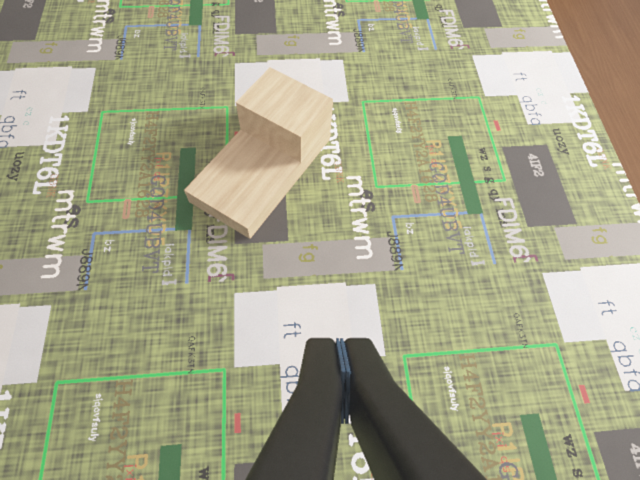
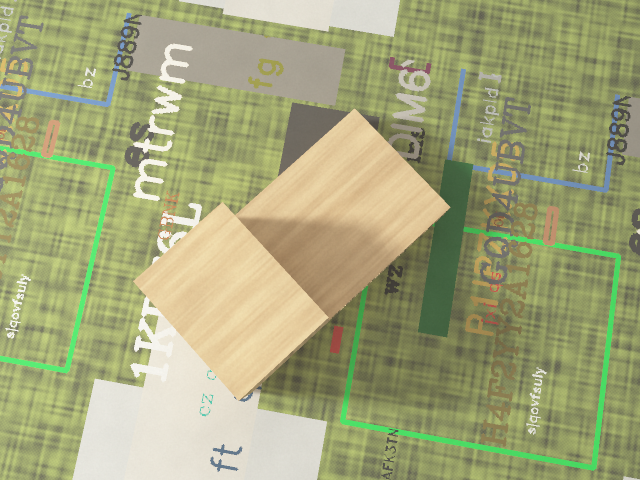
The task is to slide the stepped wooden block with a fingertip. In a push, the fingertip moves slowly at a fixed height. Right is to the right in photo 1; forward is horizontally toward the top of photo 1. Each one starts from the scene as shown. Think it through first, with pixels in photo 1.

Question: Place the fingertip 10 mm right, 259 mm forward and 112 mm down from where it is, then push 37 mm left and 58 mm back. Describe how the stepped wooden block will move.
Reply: Center of mass: (271, 143)
Path: (335, 47) to (284, 104)
The line of the push goes through the center of mass.
That leaves almost no lever to turn it.
Answer: It slides along with almost no turn.

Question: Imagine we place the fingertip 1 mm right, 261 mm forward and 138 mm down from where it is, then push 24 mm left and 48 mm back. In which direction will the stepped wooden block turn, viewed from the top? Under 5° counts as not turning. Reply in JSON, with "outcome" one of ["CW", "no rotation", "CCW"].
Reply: Center of mass: (271, 143)
Path: (321, 72) to (290, 117)
Looking along the push, its line passes 1 mm right of the center of mass.
That leaves almost no lever to turn it.
Answer: {"outcome": "no rotation"}

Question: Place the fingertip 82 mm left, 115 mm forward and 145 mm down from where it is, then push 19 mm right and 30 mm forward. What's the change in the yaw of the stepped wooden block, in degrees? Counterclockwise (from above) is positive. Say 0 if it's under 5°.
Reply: Center of mass: (271, 143)
Path: (200, 233) to (232, 196)
Looking along the push, its line passes 1 mm left of the center of mass.
That leaves almost no lever to turn it.
Answer: 0
